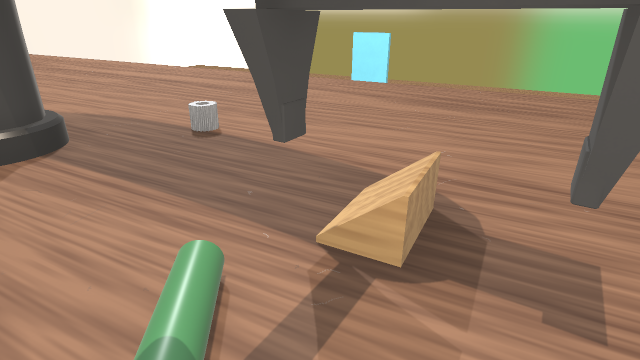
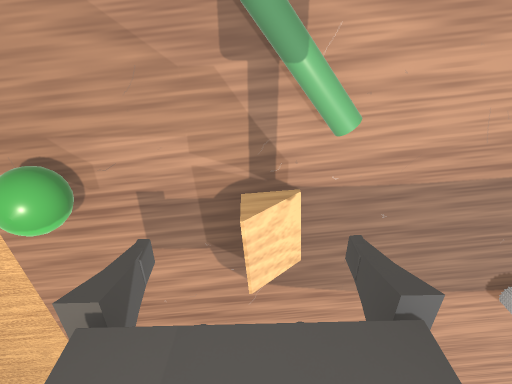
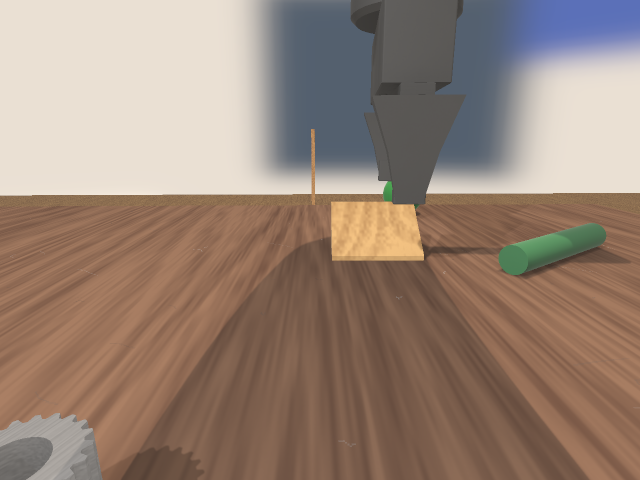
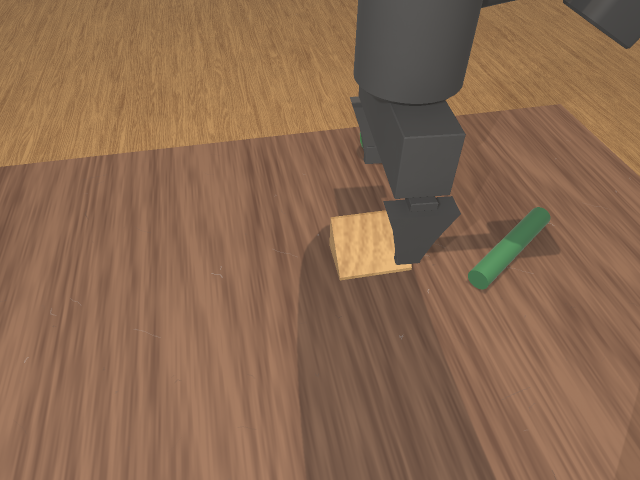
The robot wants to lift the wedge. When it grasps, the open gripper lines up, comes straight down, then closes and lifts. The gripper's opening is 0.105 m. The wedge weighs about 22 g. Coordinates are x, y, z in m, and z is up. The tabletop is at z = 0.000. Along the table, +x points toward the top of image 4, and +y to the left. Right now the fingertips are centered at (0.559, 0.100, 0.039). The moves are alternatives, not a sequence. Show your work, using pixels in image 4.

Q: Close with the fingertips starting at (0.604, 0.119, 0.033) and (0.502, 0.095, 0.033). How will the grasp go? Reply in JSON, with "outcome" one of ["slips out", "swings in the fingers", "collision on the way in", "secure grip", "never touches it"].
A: Open fingertips: (360, 174) and (402, 267)
Their height above the table: 0.033 m
Way in: clear.
Between the pads: nothing. They close 0.002 m short of it.
Answer: {"outcome": "never touches it"}

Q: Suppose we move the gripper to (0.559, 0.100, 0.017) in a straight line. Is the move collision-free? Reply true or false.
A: Path of the gripper's tip: (388, 205) to (385, 226)
Height above the table: 0.039 m to 0.017 m
Nothing is in the way.
Answer: true
